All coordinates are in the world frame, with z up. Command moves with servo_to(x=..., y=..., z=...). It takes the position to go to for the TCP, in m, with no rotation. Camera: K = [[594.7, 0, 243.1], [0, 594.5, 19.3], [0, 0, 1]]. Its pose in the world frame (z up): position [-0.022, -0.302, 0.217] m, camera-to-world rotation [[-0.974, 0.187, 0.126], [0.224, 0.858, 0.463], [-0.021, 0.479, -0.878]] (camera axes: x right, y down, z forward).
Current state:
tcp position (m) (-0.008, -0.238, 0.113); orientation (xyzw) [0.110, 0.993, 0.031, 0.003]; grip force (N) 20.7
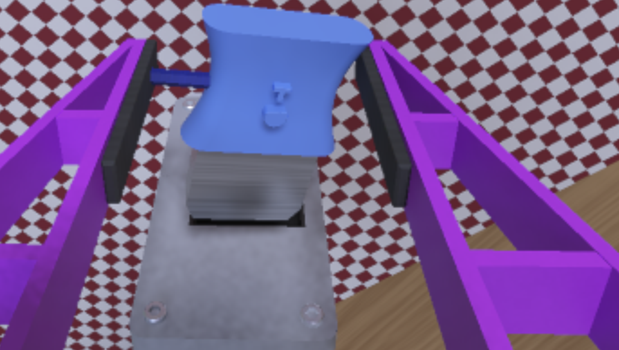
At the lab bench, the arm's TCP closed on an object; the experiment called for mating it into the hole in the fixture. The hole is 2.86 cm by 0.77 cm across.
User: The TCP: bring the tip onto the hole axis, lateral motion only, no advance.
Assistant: servo_to(x=-0.010, y=-0.238, z=0.099)

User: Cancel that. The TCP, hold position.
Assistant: servo_to(x=-0.008, y=-0.238, z=0.113)
